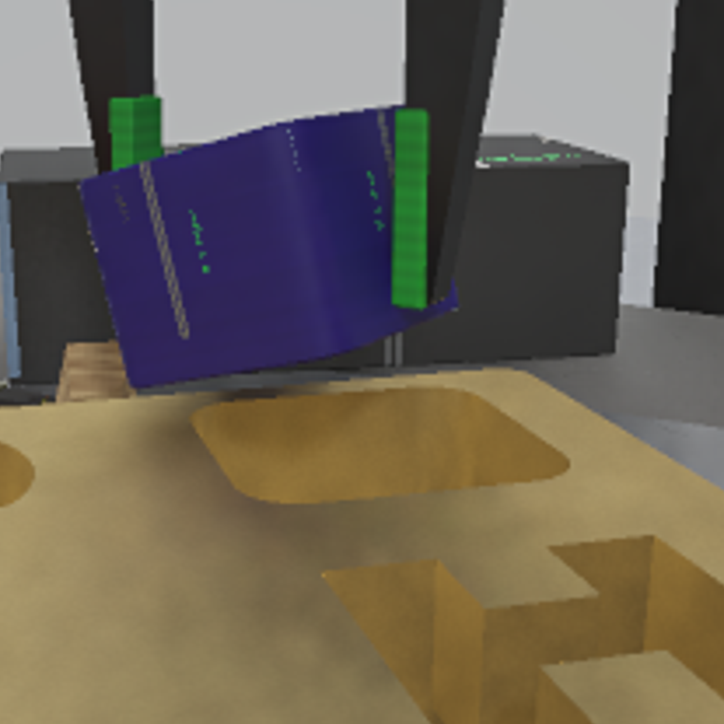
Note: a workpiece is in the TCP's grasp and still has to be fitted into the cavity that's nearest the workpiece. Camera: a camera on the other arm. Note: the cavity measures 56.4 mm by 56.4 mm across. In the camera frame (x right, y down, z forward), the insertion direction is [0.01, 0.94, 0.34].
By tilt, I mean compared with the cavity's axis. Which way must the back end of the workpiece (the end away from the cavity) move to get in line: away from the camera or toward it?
Toward it

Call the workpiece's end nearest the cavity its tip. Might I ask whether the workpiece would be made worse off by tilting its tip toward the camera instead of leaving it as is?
Yes

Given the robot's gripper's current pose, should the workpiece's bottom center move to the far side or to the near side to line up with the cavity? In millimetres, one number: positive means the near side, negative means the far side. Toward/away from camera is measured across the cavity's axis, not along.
+20

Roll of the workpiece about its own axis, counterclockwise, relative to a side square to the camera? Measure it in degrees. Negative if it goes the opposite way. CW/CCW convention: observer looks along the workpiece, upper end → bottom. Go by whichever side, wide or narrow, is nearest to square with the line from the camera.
-35

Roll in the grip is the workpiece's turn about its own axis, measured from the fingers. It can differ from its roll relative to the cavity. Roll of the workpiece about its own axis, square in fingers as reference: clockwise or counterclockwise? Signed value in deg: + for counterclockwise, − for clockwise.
0

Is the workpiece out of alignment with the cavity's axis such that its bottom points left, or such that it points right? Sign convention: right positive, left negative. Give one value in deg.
+13

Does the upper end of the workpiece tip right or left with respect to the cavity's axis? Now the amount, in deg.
Left, 13°
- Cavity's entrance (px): (369, 437)
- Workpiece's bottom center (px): (296, 348)
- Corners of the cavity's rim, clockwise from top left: (179, 405), (460, 382), (594, 475), (250, 509)
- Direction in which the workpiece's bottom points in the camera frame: [0.23, 0.96, 0.18]
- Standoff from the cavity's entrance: 11 mm
